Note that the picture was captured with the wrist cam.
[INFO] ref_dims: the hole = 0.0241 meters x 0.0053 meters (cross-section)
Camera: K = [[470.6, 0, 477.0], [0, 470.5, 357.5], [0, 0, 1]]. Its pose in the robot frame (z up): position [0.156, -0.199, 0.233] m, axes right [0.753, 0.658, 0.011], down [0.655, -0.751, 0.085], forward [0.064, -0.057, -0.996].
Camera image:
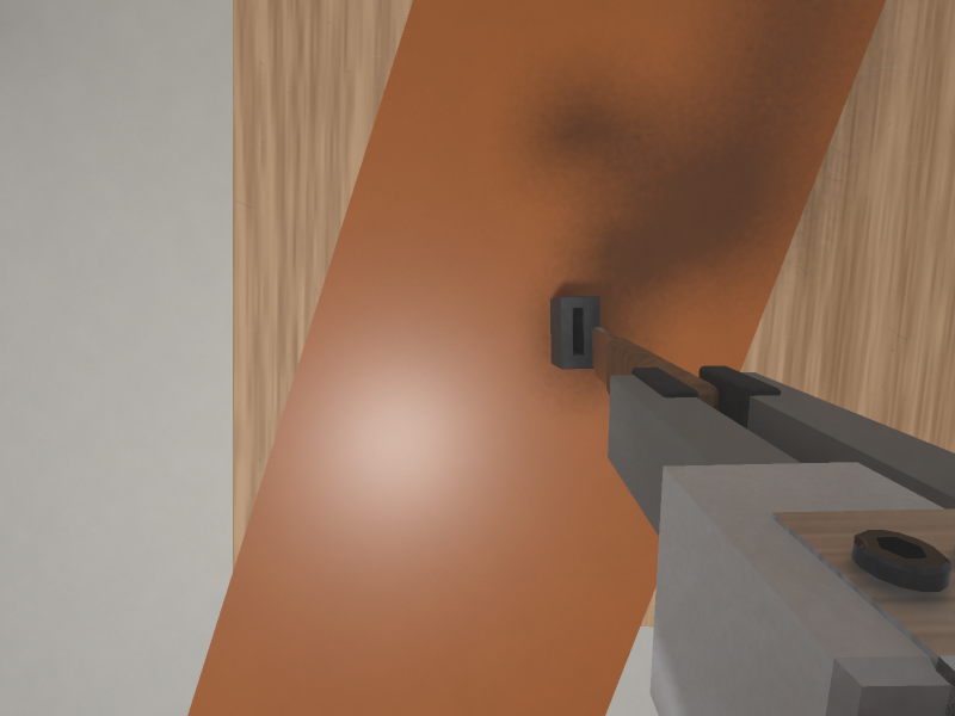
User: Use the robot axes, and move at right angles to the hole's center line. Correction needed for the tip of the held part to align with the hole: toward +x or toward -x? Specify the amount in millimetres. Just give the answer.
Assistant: -x, 4.4 mm
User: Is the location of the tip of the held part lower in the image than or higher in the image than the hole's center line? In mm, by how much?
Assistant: lower, 6.5 mm
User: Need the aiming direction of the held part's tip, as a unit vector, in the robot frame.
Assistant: [-0.06, 0.10, -0.99]
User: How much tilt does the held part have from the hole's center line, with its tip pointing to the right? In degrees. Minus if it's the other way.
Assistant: 1.0
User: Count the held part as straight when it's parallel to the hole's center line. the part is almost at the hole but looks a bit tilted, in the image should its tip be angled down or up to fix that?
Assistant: its tip should be angled down.
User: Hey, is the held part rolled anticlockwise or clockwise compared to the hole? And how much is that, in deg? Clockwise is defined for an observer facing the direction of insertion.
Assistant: anticlockwise, 2.4 degrees
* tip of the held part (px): (593, 348)
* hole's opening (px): (578, 331)
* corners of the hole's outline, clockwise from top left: (572, 307), (583, 307), (583, 355), (573, 355)
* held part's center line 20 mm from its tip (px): (605, 357)
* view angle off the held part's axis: 17.0 degrees
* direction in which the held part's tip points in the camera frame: [0.01, -0.20, 0.98]
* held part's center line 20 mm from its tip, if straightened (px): (606, 351)
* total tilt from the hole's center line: 6.8 degrees
